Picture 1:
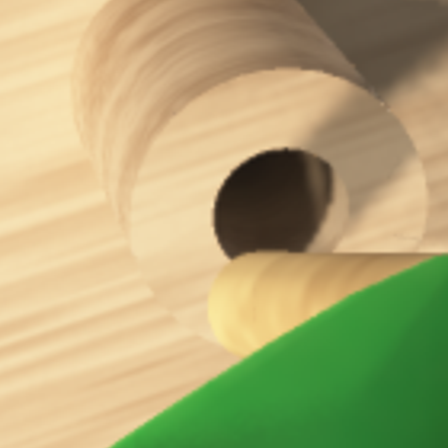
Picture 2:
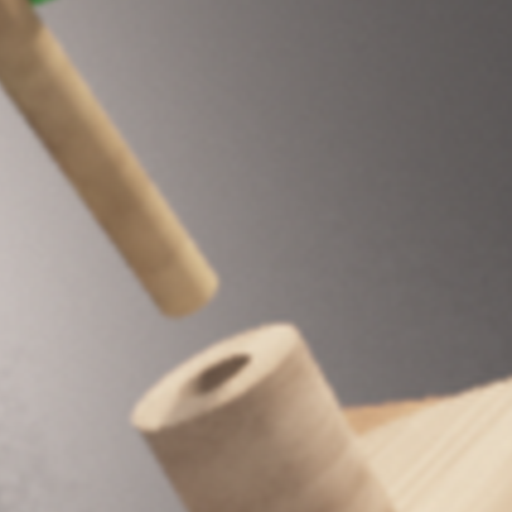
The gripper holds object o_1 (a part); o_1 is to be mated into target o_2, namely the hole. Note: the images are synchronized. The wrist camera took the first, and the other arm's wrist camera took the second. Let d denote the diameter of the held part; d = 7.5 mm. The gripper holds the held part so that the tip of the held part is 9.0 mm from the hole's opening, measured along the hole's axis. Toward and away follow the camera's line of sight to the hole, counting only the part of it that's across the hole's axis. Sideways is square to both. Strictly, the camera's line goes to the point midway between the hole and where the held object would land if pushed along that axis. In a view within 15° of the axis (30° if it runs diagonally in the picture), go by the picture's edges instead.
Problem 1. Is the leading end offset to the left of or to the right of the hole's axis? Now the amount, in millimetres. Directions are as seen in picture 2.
Right, 2 mm
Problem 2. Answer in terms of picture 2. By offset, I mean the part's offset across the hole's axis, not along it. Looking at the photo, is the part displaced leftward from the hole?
No
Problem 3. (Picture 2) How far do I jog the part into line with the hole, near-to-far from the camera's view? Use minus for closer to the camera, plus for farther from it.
-4 mm
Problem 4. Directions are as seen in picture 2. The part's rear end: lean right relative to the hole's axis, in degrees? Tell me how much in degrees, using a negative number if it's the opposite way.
-4
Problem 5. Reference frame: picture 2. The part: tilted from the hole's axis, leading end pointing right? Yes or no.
Yes
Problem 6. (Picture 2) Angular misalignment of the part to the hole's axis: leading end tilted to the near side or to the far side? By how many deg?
Far side, 21 deg
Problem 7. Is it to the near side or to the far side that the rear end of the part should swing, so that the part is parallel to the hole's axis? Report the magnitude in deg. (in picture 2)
Far side, 21 deg
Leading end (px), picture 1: (259, 306)
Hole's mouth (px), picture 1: (281, 213)
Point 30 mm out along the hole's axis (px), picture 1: (383, 373)
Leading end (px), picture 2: (187, 294)
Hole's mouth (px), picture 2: (214, 376)
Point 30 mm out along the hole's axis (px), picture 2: (85, 152)
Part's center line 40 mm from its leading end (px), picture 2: (9, 37)
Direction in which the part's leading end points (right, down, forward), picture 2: [0.45, 0.63, 0.63]
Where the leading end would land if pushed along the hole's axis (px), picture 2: (224, 358)
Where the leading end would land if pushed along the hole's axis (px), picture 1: (234, 261)
